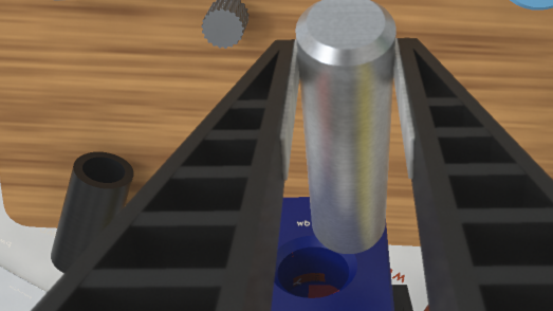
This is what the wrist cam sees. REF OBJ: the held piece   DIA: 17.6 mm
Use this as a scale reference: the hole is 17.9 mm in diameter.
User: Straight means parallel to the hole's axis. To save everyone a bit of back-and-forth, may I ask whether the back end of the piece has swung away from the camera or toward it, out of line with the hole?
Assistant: Toward
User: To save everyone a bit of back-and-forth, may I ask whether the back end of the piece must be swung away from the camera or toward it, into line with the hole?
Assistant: Away
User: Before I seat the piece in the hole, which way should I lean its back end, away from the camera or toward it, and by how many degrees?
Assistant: Away from the camera, by 21 degrees.
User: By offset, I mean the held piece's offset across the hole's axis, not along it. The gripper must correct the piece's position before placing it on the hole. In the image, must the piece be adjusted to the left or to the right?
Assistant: To the left
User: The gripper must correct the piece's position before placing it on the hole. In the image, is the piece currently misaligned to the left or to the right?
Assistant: To the right
